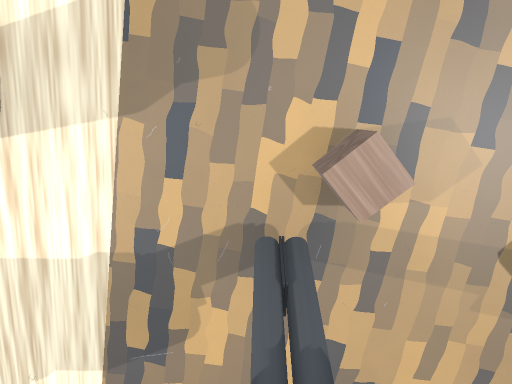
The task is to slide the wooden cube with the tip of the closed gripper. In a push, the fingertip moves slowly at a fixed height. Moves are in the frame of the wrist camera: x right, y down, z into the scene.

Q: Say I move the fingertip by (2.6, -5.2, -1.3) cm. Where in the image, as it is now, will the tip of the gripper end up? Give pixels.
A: (341, 143)

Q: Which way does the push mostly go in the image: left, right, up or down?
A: up

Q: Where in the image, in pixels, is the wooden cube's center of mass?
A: (359, 173)

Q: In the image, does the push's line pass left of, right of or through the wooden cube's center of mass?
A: Left of it

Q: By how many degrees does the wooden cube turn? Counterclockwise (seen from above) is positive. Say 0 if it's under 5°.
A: -40

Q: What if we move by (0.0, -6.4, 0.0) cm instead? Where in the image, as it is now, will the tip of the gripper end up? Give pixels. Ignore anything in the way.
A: (280, 122)

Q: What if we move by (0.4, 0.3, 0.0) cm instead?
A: (289, 257)

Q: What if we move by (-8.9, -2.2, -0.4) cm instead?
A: (95, 208)
